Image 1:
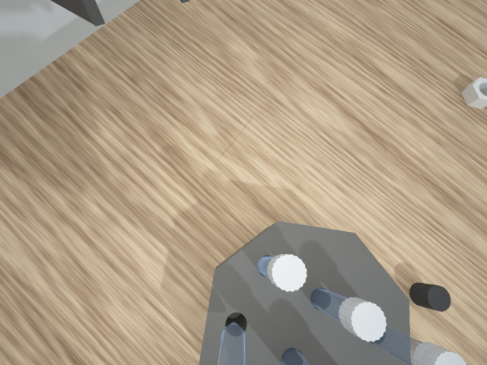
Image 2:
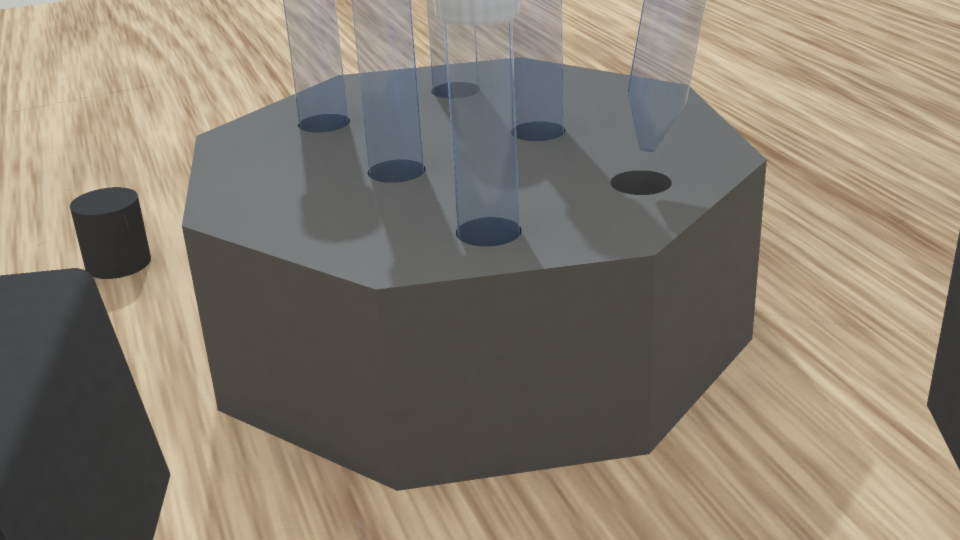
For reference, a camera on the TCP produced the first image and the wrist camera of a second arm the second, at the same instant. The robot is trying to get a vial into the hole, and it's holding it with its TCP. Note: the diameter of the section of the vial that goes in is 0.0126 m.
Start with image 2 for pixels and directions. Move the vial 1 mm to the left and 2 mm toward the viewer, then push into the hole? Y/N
No. That move goes the wrong way. Swing the vial's tail end 9 deg to the left and 13 deg toward the viewer, pivoting on its tip. Shift the vial 1 mm to the left and 2 mm away from the viewer. Then slide it straight in.
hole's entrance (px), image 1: (236, 324)
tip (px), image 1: (234, 324)
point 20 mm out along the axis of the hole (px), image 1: (238, 334)
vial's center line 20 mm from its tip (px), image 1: (232, 346)
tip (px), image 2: (646, 150)
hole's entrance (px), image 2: (640, 182)
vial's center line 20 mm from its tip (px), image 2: (664, 56)
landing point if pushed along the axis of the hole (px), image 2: (646, 186)
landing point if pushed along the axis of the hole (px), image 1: (233, 321)
